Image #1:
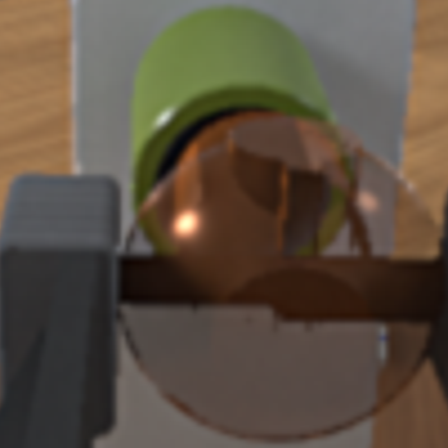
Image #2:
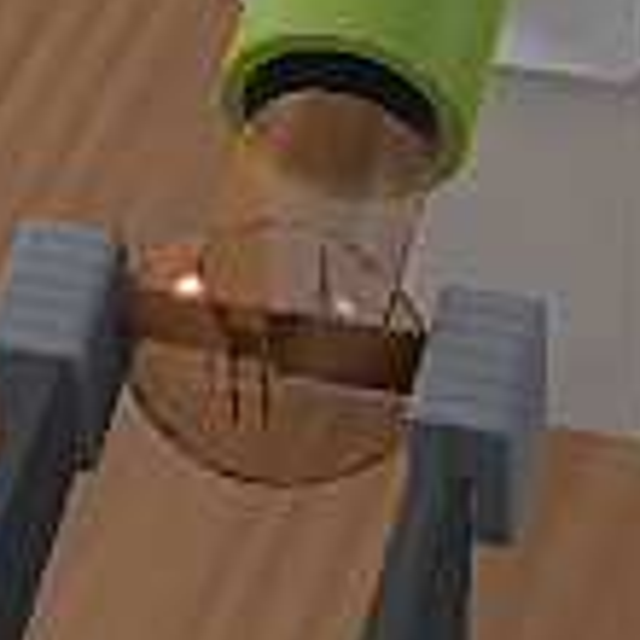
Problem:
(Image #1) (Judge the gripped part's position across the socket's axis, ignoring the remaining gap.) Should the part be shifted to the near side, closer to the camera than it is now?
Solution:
No
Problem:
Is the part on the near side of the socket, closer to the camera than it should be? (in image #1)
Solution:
Yes
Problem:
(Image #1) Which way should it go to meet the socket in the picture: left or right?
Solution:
Left
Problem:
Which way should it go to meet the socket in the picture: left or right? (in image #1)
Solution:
Left
